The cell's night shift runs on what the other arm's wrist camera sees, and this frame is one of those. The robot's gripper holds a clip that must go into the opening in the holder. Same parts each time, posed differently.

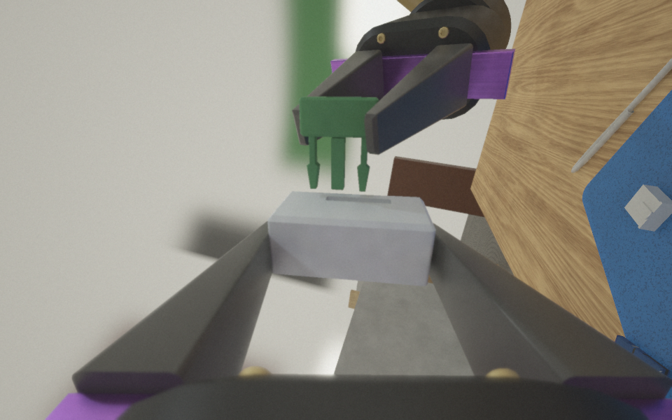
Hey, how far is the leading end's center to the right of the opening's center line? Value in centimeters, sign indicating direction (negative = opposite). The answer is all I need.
-0.86
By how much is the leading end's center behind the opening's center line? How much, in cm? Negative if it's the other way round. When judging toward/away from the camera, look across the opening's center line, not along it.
0.39
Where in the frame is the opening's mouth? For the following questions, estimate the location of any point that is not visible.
(358, 199)

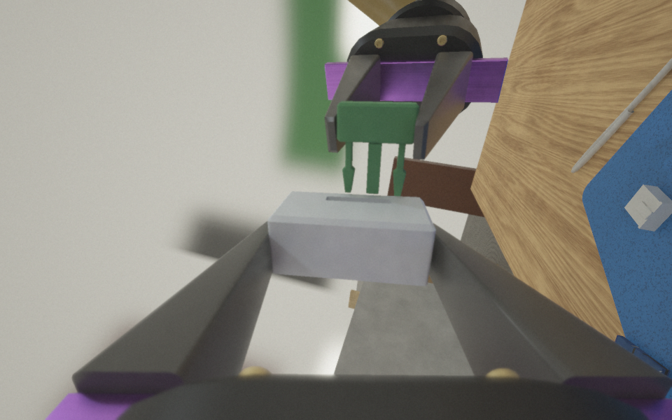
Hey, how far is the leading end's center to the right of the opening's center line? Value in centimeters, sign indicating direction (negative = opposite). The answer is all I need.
0.59
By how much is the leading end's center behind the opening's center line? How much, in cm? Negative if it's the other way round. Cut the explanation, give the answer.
0.54
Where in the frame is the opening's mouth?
(358, 199)

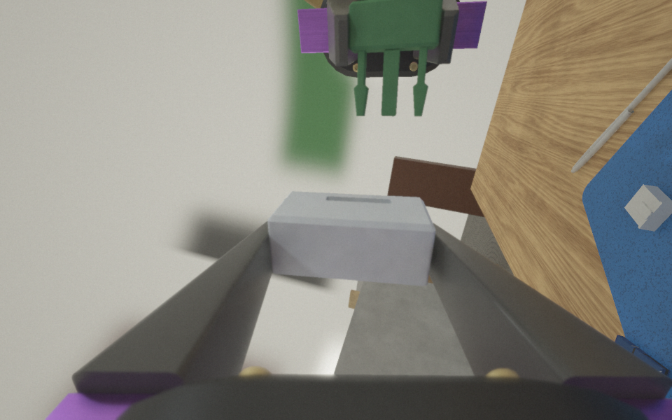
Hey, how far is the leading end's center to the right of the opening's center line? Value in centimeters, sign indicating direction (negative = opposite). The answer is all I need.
1.01
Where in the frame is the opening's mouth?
(358, 199)

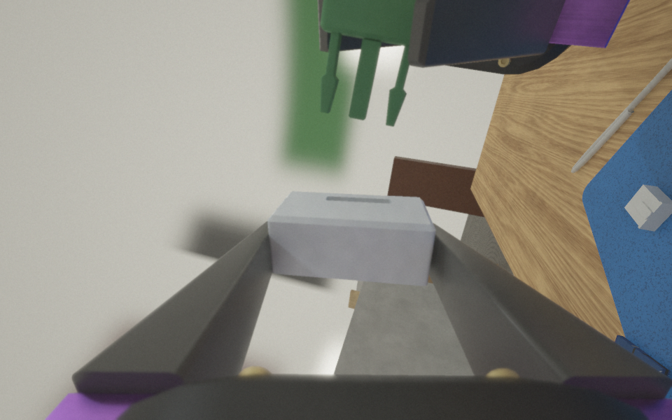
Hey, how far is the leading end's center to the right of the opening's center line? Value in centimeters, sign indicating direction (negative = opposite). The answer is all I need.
-0.14
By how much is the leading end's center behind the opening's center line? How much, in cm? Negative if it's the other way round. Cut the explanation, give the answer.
-1.77
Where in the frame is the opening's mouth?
(358, 199)
